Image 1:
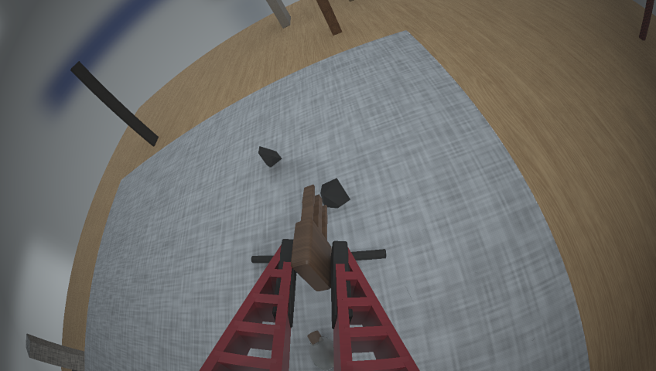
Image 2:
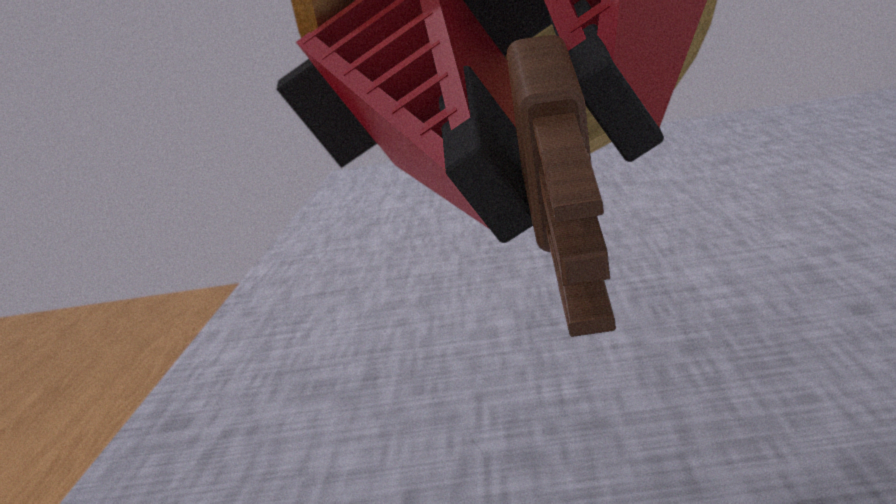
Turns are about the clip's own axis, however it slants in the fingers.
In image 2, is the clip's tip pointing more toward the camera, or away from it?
toward
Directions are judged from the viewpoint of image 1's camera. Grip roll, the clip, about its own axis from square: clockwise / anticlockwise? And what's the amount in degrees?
27 degrees anticlockwise
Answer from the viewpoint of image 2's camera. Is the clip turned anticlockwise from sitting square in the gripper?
no
